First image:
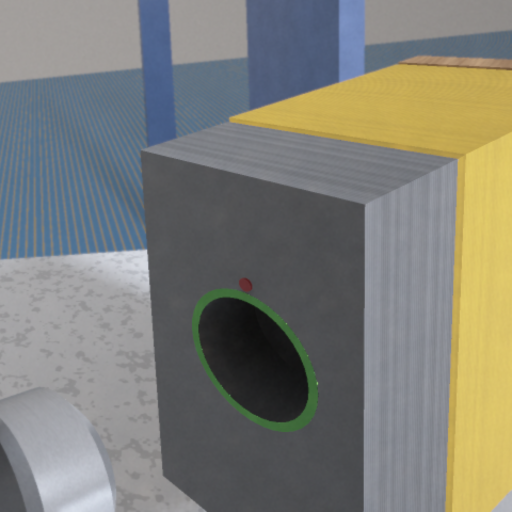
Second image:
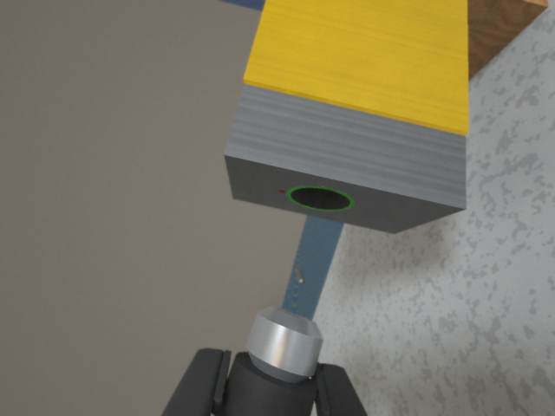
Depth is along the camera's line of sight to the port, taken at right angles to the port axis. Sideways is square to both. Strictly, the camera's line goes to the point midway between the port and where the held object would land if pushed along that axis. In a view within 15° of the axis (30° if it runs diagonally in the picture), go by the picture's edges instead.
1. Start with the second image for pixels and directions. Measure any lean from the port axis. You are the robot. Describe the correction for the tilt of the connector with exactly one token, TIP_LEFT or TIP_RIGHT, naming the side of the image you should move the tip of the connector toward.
TIP_LEFT

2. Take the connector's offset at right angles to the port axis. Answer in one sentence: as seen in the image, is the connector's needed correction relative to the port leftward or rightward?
Its needed correction is rightward.

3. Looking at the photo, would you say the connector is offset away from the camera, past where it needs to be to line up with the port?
No

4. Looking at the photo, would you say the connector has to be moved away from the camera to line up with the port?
Yes

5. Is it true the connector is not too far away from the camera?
Yes
